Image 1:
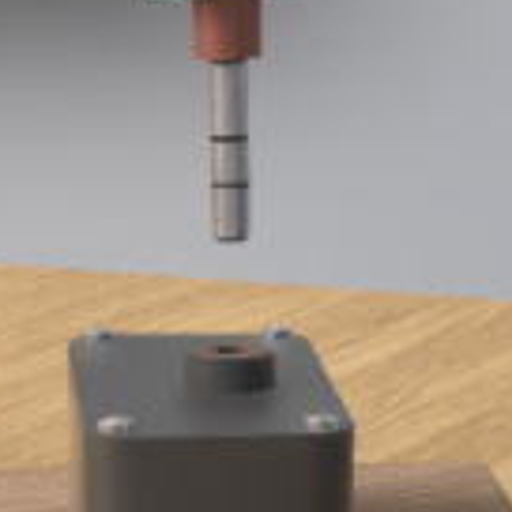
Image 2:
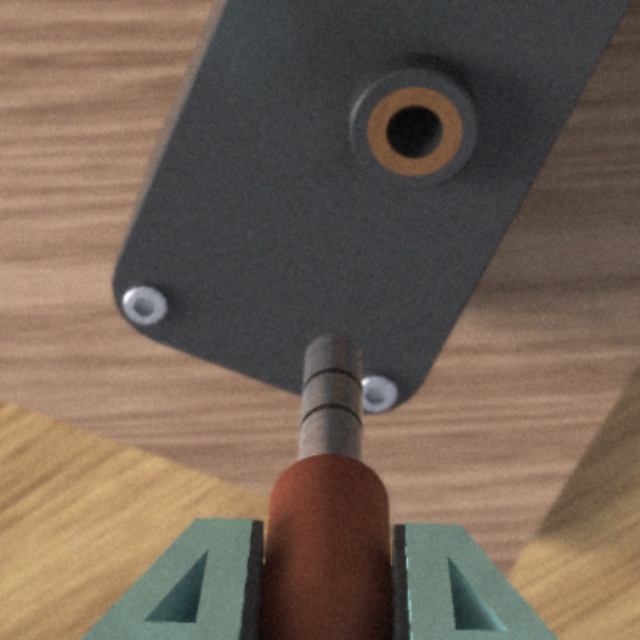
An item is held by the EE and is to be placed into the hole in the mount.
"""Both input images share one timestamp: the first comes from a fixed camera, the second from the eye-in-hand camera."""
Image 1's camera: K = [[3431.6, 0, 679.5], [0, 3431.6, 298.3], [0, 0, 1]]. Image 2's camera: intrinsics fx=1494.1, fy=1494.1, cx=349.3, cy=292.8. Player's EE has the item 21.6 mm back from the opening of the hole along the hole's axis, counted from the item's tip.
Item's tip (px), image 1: (231, 241)
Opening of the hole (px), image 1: (230, 350)
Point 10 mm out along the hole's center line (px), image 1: (230, 292)
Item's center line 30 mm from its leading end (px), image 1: (227, 58)
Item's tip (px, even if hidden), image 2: (334, 355)
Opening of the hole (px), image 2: (414, 132)
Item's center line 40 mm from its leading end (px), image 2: (327, 569)
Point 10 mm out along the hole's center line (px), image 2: (417, 165)
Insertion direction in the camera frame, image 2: [0.00, -0.47, 0.88]
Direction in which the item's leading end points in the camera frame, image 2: [0.00, -0.43, 0.90]
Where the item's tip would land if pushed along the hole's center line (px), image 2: (336, 267)
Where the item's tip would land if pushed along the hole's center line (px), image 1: (231, 371)

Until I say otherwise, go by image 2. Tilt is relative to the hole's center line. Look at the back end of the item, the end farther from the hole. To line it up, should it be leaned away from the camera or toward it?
Away

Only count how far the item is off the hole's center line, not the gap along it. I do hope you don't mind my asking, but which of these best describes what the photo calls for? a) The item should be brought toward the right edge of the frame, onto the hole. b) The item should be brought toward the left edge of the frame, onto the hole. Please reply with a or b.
a

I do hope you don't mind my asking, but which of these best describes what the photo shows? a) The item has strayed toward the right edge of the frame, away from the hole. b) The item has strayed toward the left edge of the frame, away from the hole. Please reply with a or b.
b

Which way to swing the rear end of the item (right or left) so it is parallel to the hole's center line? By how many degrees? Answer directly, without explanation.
0°

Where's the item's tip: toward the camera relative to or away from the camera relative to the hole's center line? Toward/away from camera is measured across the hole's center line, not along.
Away

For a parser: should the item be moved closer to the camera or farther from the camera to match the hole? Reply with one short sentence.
It should be moved closer to the camera.
